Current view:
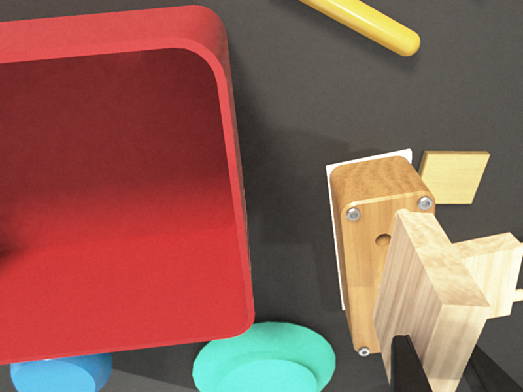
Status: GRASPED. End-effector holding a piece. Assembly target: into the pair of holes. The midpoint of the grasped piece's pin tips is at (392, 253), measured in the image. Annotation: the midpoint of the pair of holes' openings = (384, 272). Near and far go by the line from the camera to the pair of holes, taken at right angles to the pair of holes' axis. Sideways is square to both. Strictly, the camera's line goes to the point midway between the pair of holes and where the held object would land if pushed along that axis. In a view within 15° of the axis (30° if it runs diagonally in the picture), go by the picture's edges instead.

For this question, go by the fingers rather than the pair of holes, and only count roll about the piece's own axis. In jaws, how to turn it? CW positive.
-2°
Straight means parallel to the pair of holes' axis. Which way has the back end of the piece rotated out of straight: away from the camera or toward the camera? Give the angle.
Toward the camera, 4°
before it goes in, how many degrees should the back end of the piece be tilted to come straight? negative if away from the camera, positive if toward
-4°
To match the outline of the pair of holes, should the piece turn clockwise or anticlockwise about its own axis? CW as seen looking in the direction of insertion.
Anticlockwise
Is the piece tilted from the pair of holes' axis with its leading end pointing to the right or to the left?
Right
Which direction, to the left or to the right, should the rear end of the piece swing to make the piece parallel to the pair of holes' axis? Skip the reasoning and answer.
Right
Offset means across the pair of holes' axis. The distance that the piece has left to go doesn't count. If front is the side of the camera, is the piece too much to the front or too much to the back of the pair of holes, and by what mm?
Too much to the front, 17.5 mm.
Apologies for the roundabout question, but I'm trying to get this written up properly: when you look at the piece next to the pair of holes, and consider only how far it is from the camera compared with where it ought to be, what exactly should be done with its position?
Move it farther from the camera
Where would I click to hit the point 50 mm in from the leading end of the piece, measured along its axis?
(427, 339)
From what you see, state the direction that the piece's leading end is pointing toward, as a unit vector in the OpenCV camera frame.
[0.04, -0.49, 0.87]
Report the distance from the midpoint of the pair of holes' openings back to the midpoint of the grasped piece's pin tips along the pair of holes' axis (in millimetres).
7.2 mm
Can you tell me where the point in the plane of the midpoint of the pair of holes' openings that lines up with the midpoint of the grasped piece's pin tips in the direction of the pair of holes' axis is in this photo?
(388, 243)
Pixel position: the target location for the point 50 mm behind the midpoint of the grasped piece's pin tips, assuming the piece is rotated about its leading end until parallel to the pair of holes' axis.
(433, 343)
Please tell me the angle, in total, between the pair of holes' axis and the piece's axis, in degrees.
4°
